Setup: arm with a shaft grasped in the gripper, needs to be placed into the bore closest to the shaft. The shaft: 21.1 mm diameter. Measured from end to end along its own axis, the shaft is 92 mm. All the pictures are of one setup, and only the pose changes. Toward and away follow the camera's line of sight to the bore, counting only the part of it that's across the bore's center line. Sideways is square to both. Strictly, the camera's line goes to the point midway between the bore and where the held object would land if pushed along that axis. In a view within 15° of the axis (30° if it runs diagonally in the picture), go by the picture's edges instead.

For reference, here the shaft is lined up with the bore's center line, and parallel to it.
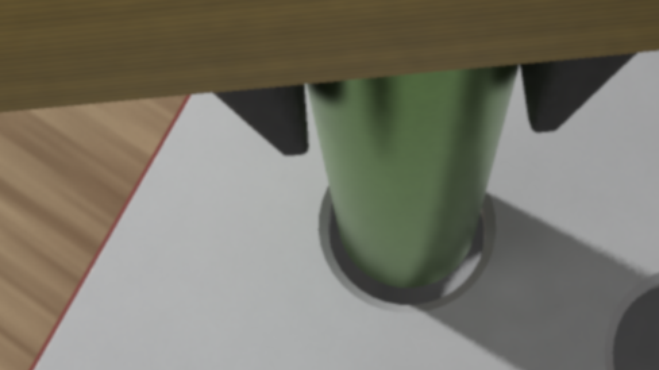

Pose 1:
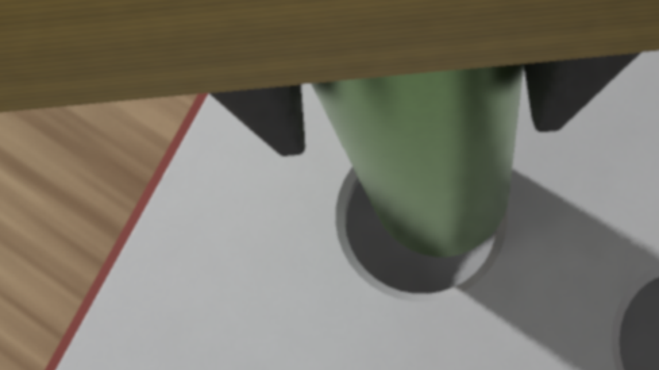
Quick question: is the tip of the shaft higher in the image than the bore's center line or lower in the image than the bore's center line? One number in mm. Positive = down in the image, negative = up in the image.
-2.3
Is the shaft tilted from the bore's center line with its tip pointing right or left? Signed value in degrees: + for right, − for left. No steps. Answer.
4
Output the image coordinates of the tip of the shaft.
(440, 189)
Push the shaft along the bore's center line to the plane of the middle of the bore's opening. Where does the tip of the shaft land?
(438, 201)
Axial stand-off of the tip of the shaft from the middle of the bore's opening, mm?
Unclear when looking along the axis: about 0 to 12 mm. A side view would help.

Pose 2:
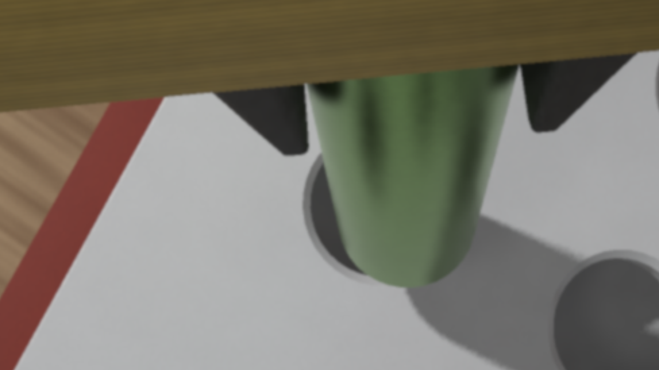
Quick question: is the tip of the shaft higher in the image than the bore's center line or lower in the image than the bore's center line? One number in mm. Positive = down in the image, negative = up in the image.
3.5
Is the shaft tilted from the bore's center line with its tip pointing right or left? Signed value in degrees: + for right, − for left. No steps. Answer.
11
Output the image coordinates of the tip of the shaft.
(406, 219)
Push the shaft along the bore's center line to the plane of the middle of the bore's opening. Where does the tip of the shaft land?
(385, 224)
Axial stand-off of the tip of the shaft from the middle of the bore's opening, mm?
Unclear when looking along the axis: about 3 to 23 mm. A side view would help.

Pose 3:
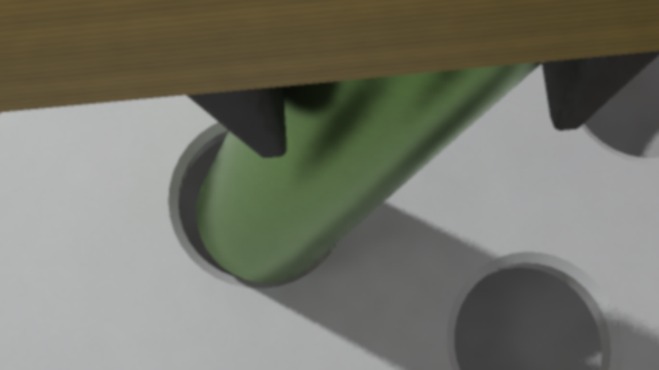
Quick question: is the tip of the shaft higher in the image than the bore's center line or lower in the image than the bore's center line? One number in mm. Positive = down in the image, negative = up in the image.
2.7
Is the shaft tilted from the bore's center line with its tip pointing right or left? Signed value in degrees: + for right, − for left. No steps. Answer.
-7
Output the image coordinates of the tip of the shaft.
(265, 213)
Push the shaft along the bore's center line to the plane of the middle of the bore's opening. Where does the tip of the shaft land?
(264, 215)
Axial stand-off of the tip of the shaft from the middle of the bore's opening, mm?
Unclear when looking along the axis: about 0 to 5 mm. A side view would help.

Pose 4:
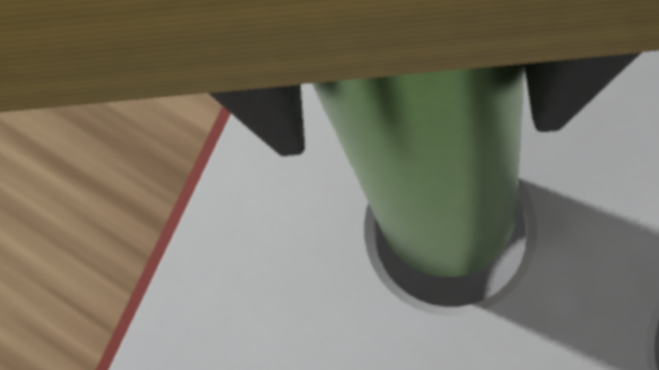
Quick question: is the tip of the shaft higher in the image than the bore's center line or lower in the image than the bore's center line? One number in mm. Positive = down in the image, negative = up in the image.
-2.0
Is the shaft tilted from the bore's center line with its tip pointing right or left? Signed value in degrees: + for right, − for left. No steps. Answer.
1
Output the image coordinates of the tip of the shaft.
(447, 208)
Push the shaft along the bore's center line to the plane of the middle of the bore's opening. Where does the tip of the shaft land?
(448, 216)
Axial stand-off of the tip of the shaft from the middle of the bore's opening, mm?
Unclear when looking along the axis: about 0 to 12 mm. A side view would help.

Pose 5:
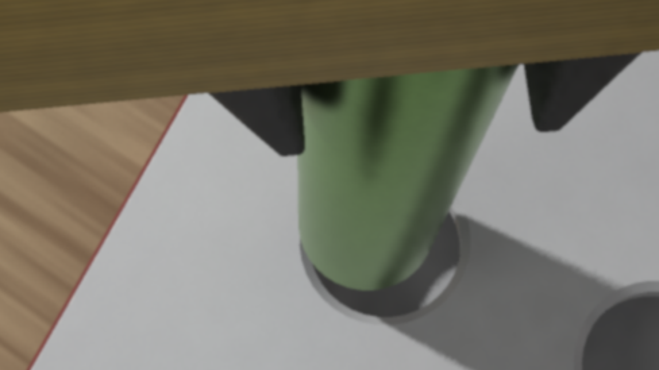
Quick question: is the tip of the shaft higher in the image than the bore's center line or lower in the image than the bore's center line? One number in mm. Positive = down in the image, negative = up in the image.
-0.3
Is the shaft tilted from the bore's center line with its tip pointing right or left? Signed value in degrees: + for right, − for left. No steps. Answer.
-5
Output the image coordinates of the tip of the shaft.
(366, 222)
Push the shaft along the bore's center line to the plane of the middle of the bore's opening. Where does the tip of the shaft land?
(368, 237)
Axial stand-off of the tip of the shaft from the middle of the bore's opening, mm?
Unclear when looking along the axis: about 0 to 14 mm. A side view would help.

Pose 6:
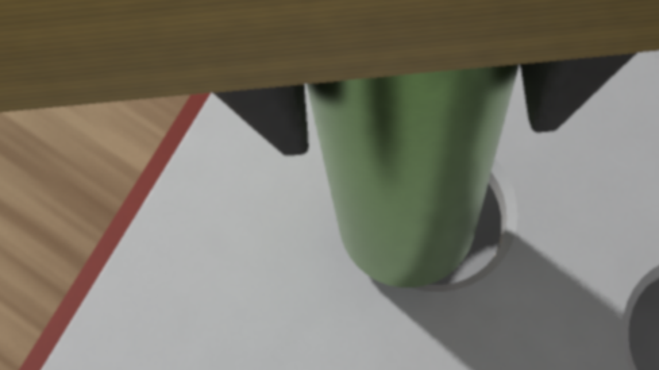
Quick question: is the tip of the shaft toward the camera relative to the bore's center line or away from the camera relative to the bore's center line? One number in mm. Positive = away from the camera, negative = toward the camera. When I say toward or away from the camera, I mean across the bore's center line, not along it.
-5.9
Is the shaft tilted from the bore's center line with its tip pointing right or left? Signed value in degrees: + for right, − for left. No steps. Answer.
5
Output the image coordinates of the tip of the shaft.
(406, 219)
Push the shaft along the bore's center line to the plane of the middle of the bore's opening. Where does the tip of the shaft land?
(402, 232)
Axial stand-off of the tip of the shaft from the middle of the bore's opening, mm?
6.5 mm

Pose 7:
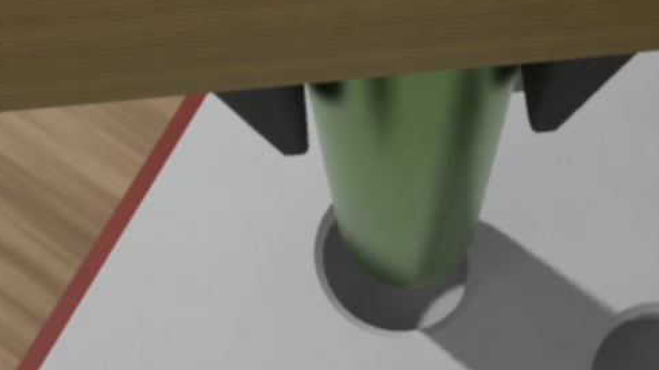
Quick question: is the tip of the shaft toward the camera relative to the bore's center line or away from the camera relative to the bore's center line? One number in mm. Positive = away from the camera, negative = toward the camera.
1.8
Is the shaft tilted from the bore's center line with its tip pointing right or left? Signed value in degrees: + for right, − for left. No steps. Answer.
5
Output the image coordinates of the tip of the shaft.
(406, 219)
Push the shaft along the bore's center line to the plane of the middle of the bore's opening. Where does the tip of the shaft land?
(397, 242)
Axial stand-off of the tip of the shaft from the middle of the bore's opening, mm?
12.0 mm
